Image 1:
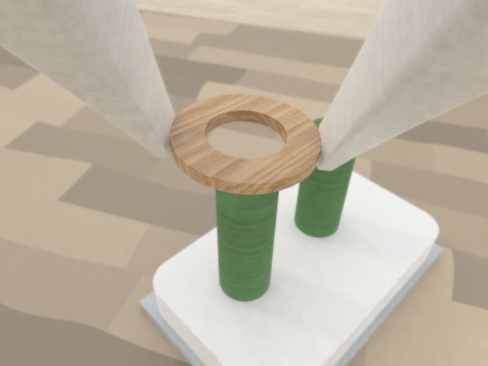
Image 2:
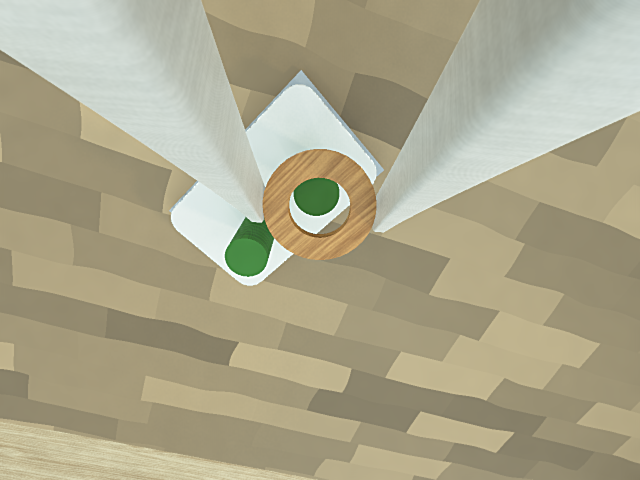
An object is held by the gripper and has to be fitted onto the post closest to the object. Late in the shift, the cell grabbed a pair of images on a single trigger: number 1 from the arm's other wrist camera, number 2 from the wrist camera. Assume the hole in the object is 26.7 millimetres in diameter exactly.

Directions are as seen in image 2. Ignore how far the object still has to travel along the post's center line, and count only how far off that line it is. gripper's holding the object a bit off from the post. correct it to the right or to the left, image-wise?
to the left
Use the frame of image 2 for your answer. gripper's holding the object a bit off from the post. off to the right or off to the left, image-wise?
to the right
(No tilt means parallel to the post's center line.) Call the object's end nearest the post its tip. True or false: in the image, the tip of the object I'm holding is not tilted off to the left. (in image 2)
True
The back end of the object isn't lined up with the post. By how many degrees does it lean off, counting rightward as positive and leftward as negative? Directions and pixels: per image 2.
-3°
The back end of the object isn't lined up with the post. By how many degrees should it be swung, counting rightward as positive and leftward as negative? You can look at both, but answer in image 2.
+3°
